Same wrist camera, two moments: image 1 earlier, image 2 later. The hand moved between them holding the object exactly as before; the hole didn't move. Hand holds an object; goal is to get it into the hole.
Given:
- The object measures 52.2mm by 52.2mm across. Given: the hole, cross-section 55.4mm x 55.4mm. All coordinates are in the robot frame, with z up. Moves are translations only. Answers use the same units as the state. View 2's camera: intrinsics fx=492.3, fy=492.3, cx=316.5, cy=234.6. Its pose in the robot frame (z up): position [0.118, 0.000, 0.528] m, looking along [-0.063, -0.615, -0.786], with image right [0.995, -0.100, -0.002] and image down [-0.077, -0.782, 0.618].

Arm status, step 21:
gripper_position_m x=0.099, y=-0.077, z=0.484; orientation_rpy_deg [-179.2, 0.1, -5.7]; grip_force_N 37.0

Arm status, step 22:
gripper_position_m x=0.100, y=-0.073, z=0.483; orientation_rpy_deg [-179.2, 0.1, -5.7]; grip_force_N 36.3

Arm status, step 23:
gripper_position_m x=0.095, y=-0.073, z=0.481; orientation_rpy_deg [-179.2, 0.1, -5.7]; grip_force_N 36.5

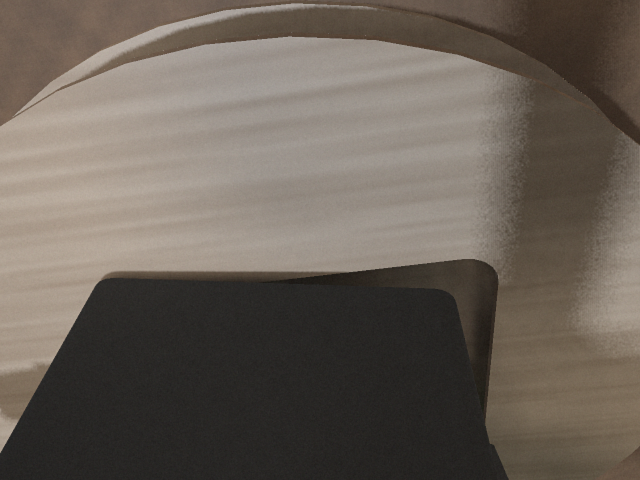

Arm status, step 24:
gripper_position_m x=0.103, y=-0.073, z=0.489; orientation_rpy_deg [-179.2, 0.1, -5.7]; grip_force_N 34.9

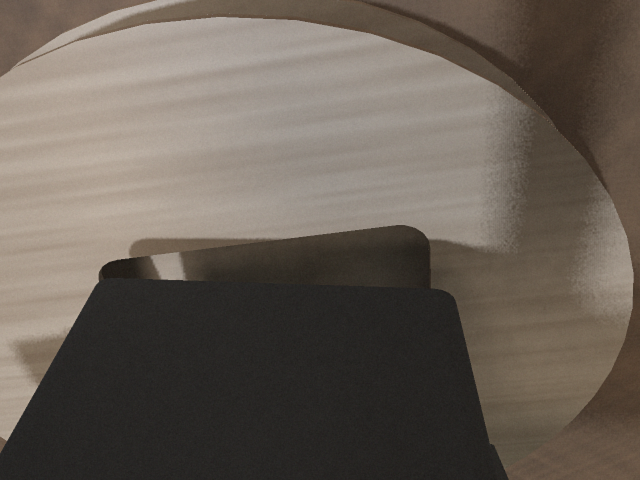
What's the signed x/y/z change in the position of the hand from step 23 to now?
x=0.008, y=0.000, z=0.008

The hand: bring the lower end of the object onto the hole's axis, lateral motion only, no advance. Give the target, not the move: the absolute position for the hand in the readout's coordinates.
x=0.103, y=-0.076, z=0.489
